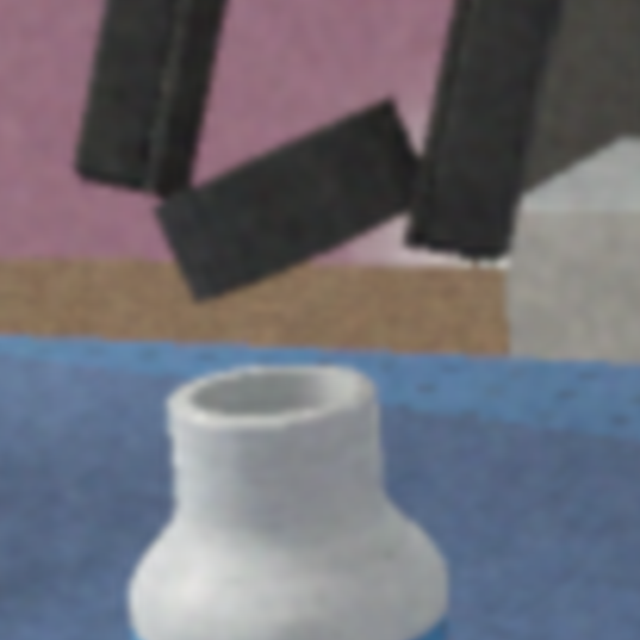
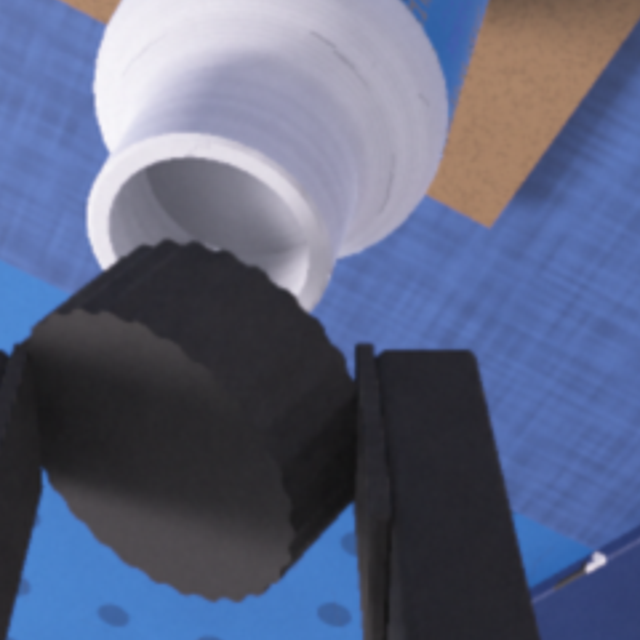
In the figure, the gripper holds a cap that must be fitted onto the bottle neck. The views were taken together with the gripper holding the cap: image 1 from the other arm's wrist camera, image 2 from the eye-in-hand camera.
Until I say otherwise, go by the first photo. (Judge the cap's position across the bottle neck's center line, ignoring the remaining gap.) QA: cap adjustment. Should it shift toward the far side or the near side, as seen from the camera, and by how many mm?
Far side, 4.6 mm
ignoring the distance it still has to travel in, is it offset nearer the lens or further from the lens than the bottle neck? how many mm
nearer the lens, 4.6 mm
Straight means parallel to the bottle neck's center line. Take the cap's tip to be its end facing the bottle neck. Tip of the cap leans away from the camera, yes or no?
No
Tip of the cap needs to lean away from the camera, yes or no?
Yes
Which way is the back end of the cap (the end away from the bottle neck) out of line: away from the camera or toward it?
Away from the camera
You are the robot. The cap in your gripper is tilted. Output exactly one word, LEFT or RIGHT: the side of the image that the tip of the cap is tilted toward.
RIGHT
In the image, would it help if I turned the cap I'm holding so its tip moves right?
No
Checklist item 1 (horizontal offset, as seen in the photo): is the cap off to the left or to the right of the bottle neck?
Right
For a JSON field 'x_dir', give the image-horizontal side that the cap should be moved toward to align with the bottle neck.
left
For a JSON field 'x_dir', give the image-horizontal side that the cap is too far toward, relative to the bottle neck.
right
